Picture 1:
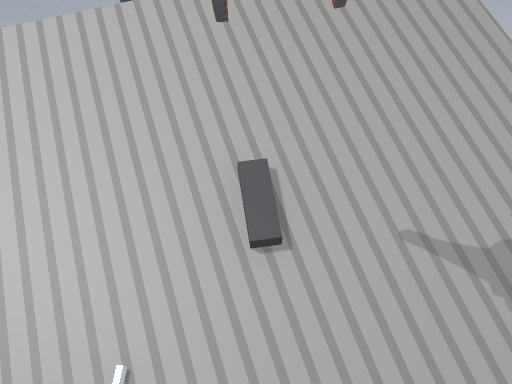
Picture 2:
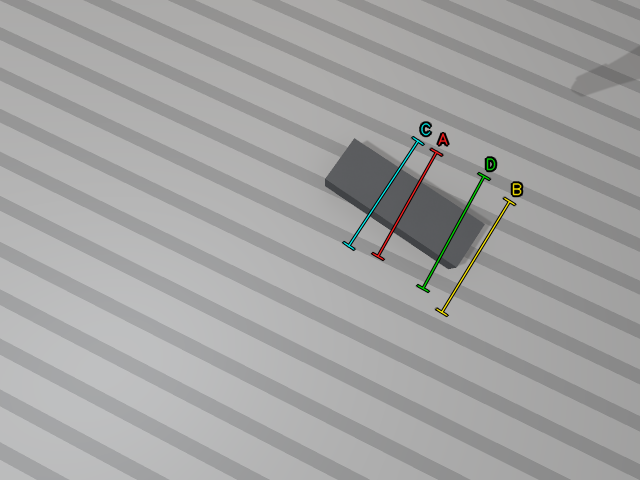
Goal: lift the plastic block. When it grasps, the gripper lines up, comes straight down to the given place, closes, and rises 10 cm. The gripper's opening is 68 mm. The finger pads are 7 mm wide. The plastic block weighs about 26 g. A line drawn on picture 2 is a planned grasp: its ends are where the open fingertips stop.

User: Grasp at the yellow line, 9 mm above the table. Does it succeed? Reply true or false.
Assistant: false

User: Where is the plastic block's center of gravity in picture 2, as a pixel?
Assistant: [401, 204]
